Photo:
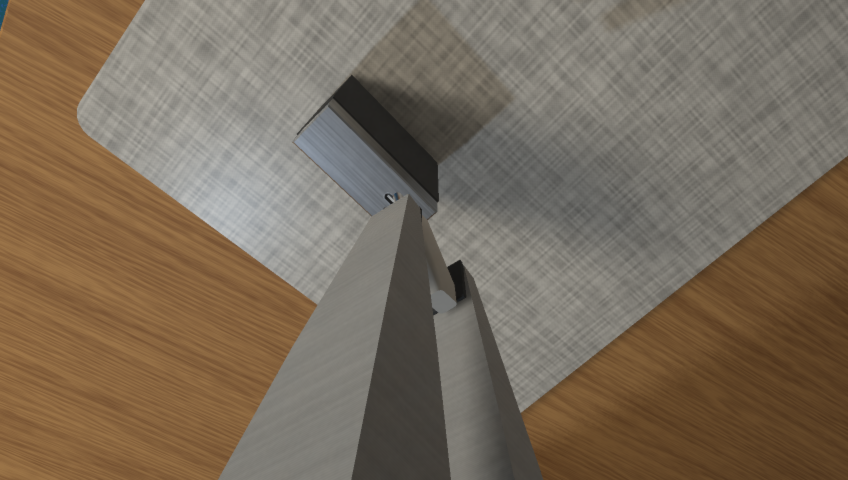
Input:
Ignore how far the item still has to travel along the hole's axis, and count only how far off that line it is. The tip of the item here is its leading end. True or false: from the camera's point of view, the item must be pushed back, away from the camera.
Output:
True
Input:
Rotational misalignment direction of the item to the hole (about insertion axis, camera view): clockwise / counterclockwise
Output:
clockwise
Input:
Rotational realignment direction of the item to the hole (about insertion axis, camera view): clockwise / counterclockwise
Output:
counterclockwise
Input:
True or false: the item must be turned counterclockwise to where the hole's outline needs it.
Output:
True
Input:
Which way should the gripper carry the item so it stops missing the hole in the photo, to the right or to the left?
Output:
It should carry it to the left.
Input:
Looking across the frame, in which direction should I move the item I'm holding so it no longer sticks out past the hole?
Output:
To the left.
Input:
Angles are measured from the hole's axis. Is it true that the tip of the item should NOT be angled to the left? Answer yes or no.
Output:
yes
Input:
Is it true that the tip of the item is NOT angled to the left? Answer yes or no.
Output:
no
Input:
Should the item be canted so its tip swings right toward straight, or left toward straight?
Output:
Right
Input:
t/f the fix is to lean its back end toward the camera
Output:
true
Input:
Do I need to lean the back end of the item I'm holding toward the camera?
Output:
Yes.
